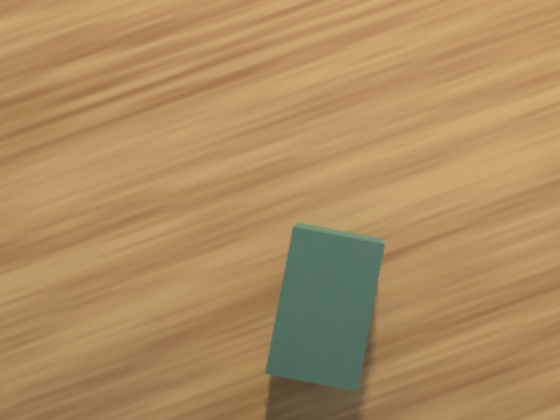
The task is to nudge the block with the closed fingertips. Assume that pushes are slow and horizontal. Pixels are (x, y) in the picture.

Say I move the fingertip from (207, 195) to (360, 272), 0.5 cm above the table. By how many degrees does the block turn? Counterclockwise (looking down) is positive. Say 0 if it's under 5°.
-62
